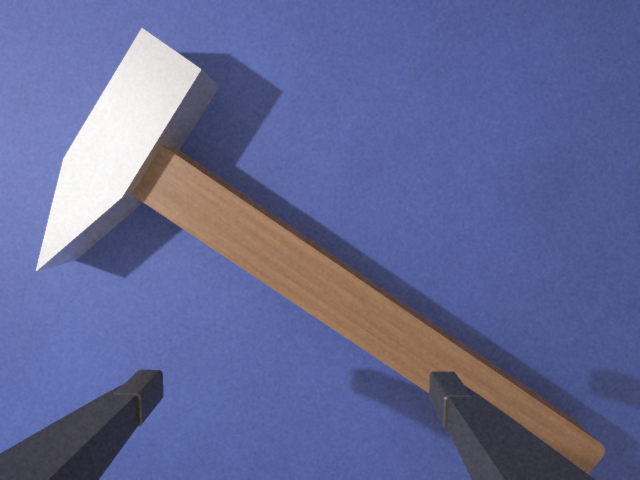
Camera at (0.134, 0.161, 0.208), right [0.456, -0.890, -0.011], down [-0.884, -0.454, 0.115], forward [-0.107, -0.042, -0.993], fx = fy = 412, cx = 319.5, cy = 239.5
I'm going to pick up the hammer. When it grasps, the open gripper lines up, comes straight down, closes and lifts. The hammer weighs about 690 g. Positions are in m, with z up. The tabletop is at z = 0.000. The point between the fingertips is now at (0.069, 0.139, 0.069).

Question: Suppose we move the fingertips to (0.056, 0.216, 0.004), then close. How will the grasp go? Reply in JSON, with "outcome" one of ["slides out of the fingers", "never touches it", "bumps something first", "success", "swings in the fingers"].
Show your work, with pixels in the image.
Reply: Open fingertips: (65, 279) and (249, 279)
Their height above the table: 0.004 m
Way in: a finger hits the hammer at (261, 281).
Answer: {"outcome": "bumps something first"}
